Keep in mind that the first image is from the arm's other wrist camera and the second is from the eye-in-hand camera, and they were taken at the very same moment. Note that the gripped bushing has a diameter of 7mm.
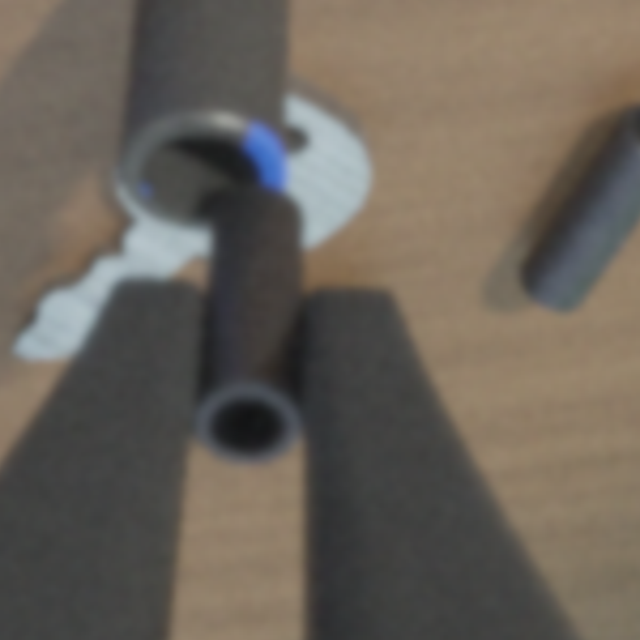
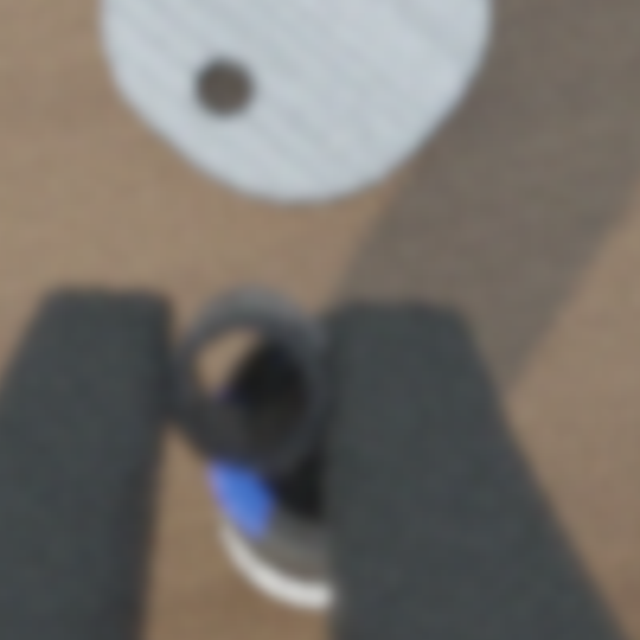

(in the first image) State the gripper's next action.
Tilt the gripped bushing's tail end 12° farther from the camera, pivoting on its tip. Move the gripped bushing 4.1 mm left and 3.5 mm closer to the camera. Then guide it straight in.
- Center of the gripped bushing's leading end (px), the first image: [258, 222]
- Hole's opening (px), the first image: [202, 178]
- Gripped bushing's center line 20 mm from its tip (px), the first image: [248, 404]
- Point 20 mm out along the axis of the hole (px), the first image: [189, 402]
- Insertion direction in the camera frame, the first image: [0.01, -0.68, 0.74]
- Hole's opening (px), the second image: [332, 434]
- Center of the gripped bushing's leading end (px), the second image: [251, 356]
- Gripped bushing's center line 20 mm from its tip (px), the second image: [249, 388]
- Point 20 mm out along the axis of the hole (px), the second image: [339, 381]
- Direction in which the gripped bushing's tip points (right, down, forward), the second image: [-0.01, 0.06, 1.00]
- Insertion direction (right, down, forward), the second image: [-0.01, 0.26, 0.96]
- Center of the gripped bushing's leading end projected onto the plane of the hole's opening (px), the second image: [251, 359]
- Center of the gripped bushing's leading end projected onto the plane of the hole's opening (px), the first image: [258, 213]
